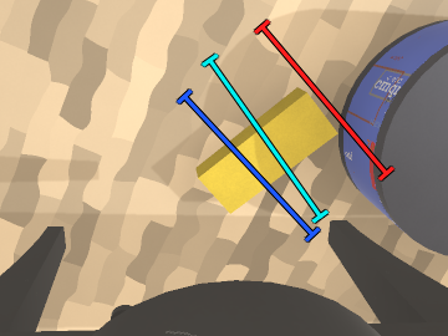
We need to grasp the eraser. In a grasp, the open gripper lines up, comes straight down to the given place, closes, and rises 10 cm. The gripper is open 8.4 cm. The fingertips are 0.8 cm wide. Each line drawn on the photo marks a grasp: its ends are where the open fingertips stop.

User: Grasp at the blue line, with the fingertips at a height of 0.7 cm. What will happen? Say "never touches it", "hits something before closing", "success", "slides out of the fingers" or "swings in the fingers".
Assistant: success
